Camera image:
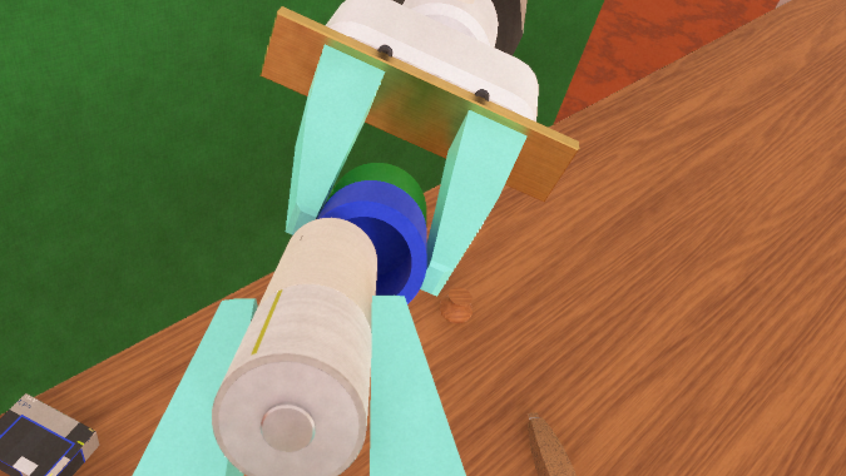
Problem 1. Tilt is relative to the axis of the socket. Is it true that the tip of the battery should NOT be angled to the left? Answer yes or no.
yes

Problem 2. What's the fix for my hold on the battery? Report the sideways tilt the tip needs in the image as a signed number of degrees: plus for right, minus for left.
2°

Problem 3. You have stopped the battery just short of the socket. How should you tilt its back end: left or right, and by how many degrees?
Left, 2°

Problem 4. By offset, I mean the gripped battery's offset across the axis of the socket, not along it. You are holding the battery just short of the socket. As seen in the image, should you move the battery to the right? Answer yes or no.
Yes

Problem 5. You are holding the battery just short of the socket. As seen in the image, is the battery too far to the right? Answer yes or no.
No
